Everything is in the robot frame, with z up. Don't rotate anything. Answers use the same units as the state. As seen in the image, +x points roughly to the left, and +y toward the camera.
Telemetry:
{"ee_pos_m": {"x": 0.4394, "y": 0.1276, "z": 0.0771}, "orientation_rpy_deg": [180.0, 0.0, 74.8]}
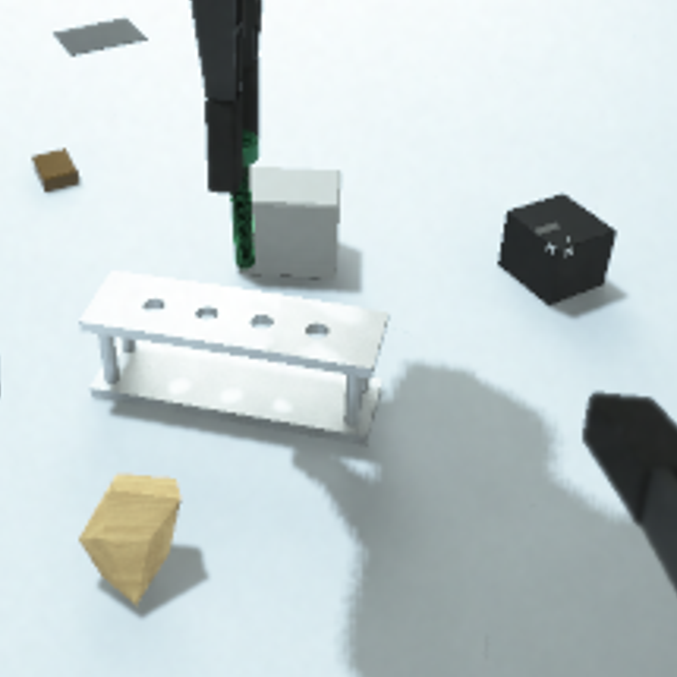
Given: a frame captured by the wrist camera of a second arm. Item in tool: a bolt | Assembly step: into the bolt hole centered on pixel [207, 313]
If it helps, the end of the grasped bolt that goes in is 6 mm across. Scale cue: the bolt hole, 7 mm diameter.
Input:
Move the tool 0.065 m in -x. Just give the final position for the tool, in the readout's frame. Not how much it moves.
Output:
{"x": 0.3744, "y": 0.1276, "z": 0.0771}
